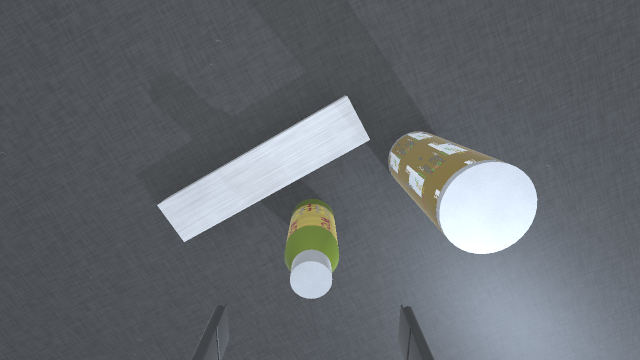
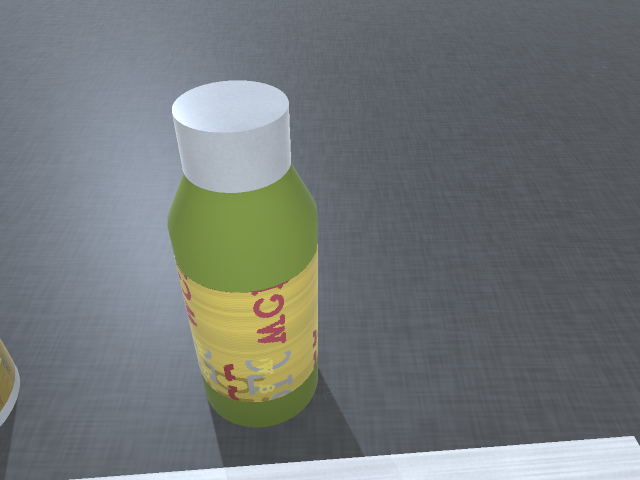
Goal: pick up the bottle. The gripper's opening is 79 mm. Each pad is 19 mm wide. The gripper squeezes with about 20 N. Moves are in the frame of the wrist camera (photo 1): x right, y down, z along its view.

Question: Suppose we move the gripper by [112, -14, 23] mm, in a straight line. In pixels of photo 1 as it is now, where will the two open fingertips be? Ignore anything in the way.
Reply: [451, 276] and [599, 277]

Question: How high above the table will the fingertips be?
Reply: 147 mm

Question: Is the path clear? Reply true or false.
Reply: true

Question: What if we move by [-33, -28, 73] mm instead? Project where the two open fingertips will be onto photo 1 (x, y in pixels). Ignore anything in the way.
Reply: [208, 234] and [324, 235]
